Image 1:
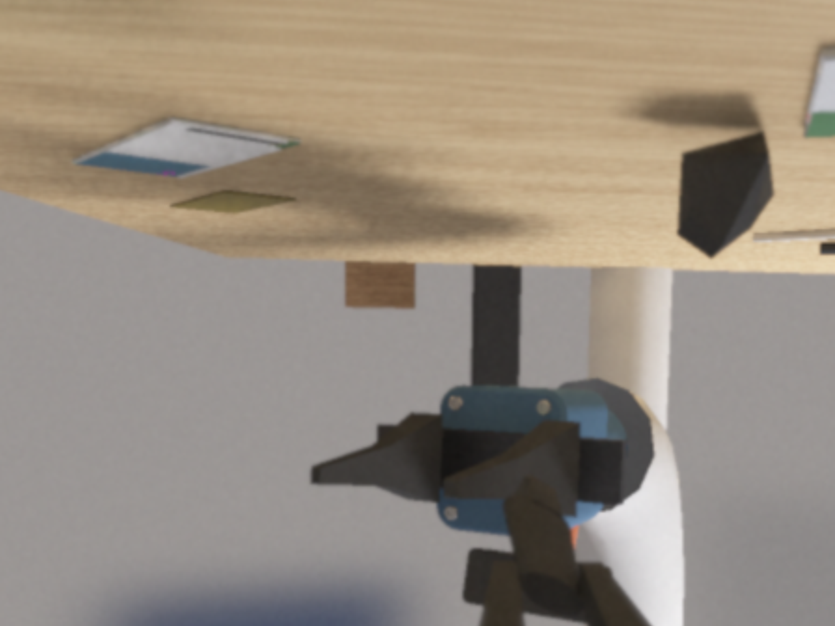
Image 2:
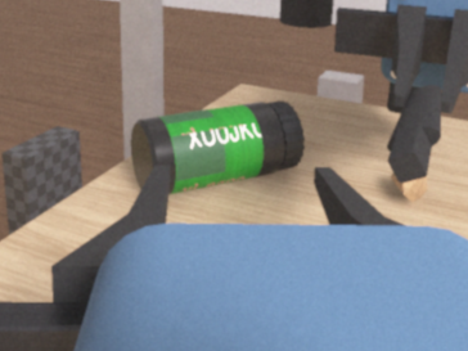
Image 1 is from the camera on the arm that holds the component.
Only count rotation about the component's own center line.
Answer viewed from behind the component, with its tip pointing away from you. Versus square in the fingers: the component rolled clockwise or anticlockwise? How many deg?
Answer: clockwise, 30°
